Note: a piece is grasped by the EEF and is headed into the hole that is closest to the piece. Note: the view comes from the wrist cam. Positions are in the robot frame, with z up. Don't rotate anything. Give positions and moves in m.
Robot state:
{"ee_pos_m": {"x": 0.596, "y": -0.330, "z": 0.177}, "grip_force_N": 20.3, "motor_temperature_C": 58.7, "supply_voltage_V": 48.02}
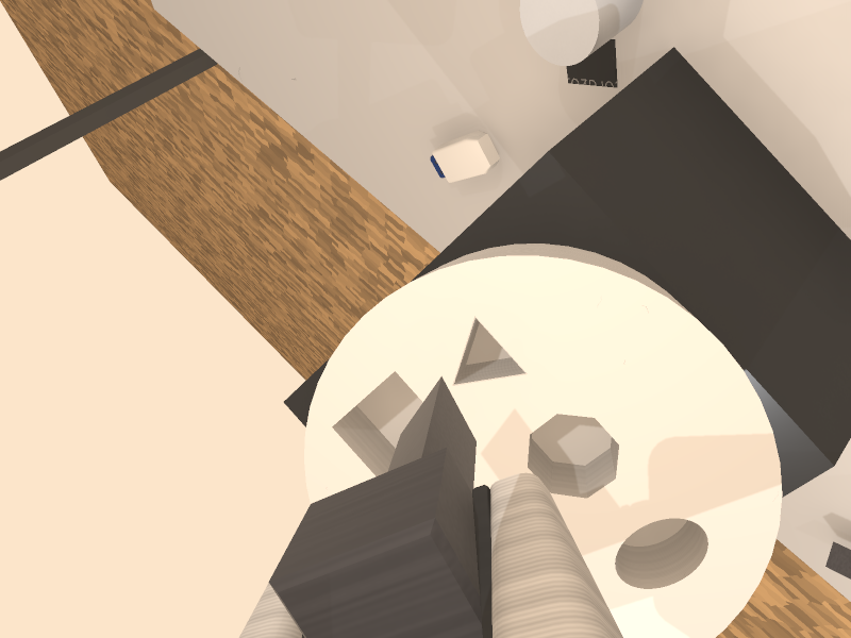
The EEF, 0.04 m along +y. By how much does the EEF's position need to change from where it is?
{"x": 0.000, "y": 0.040, "z": 0.000}
